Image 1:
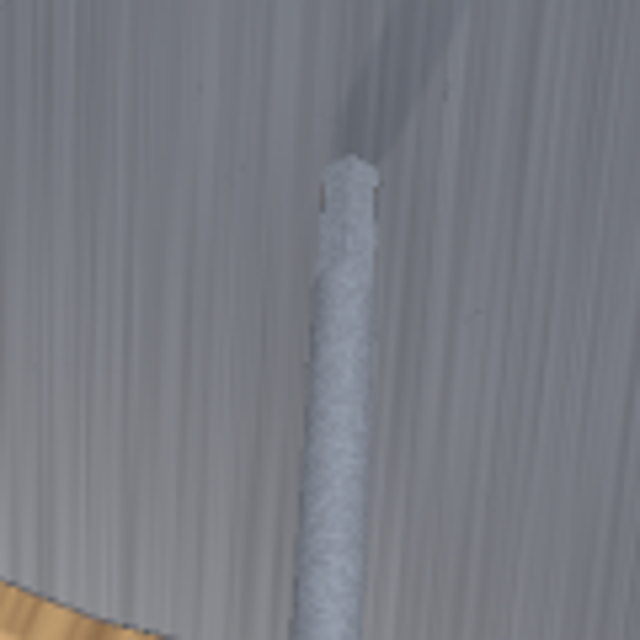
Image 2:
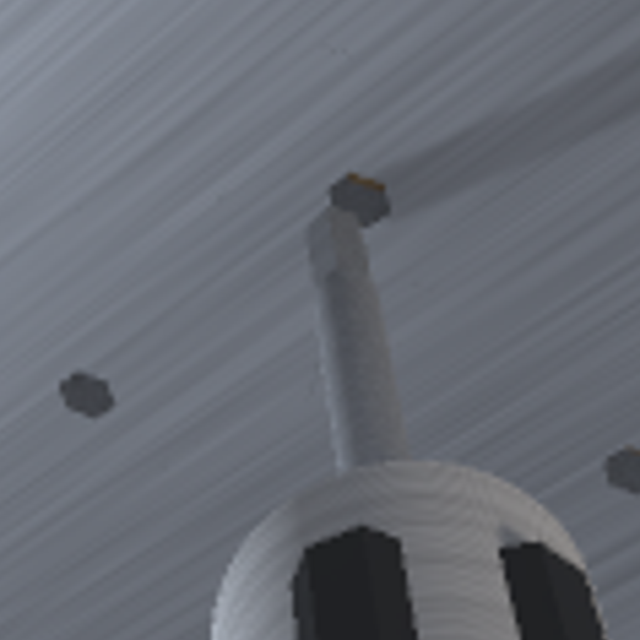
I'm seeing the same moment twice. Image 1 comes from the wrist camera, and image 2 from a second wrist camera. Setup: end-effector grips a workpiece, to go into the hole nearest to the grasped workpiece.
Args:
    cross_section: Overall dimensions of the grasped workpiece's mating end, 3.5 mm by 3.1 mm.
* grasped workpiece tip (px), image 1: (350, 180)
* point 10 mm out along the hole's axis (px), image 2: (319, 306)
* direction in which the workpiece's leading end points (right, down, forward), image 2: [-0.06, -0.52, 0.85]
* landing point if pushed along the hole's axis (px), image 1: (350, 173)
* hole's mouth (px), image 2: (359, 200)

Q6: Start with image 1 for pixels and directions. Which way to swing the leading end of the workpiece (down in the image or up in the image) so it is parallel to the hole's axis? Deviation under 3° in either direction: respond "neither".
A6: down

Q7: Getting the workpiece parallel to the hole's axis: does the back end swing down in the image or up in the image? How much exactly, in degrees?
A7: 23° up
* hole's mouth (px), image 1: (349, 200)
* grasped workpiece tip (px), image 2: (334, 233)

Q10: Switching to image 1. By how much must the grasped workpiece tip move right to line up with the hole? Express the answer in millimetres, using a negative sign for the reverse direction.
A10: 0

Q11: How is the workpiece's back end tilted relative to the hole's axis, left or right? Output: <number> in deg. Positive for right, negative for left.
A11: -1
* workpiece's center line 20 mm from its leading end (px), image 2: (358, 371)
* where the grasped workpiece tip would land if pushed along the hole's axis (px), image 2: (342, 213)

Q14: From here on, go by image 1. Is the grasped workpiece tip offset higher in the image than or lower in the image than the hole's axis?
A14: higher
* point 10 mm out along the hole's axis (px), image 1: (349, 238)
